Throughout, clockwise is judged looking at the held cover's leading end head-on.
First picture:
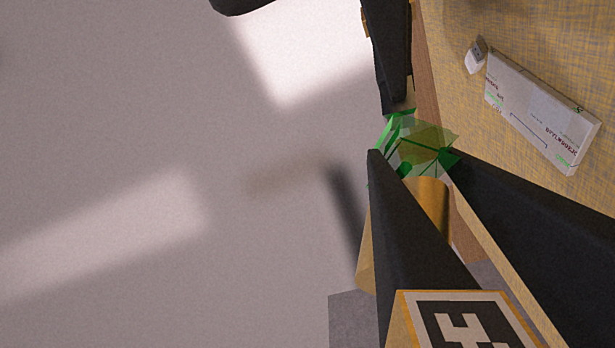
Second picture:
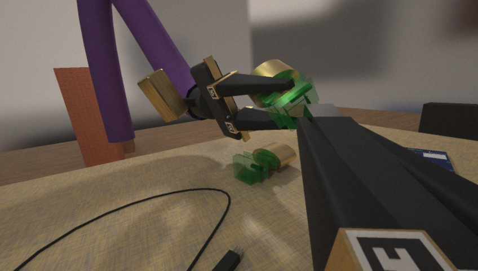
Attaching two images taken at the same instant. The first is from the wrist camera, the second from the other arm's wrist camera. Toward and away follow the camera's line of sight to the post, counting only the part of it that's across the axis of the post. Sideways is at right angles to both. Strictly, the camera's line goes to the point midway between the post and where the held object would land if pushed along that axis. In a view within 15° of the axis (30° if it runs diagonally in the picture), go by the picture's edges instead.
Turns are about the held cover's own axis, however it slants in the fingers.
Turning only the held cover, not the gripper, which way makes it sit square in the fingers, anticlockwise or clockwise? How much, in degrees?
clockwise, 13 deg
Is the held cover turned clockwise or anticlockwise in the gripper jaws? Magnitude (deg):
anticlockwise, 13 deg
